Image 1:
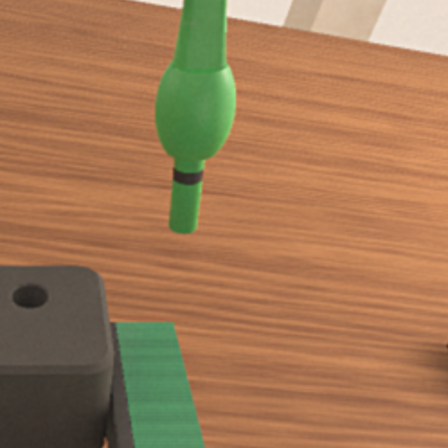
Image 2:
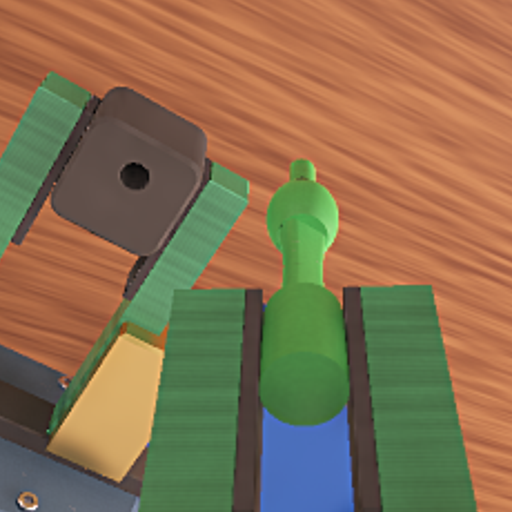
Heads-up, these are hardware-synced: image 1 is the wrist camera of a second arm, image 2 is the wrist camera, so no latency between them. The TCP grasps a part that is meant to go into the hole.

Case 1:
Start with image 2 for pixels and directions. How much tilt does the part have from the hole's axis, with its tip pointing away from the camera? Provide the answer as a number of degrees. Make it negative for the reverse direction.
+1

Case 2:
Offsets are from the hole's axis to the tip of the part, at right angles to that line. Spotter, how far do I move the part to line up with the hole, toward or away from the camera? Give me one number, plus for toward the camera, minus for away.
-6.1 mm

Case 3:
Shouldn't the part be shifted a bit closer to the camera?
No
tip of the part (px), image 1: x=182, y=226
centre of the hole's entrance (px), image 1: x=29, y=295
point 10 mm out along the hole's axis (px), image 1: x=30, y=244
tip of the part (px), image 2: x=301, y=170
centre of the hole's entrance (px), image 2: x=134, y=176
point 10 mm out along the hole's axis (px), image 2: x=127, y=198
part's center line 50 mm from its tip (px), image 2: x=303, y=295
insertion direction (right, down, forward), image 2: [-0.03, -0.43, 0.90]
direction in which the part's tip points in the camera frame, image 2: [0.01, -0.40, 0.91]
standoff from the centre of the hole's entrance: 0.4 mm
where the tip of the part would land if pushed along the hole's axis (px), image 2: x=301, y=169
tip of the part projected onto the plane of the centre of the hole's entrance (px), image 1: x=182, y=228
